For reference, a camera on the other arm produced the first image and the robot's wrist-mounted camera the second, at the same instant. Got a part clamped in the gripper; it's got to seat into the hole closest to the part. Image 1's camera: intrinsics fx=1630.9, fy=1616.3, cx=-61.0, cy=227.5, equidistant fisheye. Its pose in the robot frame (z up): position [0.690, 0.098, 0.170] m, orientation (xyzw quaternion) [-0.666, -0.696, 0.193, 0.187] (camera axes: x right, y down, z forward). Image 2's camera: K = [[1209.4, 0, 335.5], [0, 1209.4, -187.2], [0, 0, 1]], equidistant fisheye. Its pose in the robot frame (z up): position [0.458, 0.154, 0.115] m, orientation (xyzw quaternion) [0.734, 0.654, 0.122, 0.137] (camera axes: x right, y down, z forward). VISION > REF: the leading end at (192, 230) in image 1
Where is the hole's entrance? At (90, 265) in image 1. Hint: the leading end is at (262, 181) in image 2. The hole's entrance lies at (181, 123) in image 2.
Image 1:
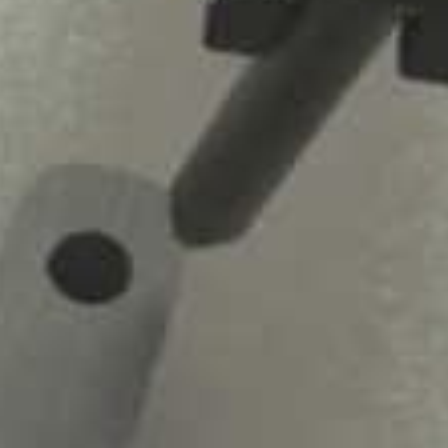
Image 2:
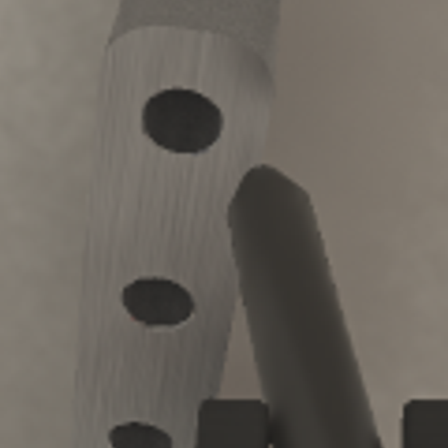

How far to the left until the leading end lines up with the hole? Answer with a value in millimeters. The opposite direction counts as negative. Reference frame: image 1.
+13.6
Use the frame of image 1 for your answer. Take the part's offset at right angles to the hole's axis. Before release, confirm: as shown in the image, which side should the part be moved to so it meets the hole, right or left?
Left
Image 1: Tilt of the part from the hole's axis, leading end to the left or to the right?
Left
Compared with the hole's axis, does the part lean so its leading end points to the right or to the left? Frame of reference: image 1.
Left
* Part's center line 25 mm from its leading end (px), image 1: (254, 140)
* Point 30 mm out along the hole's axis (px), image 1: (109, 155)
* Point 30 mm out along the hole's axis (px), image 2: (159, 247)
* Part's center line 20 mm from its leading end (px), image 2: (283, 270)
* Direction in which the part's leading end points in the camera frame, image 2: [-0.19, -0.36, 0.91]
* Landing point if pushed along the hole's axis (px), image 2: (266, 126)
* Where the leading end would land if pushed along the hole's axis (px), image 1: (179, 279)
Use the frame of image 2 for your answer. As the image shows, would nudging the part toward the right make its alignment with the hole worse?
Yes
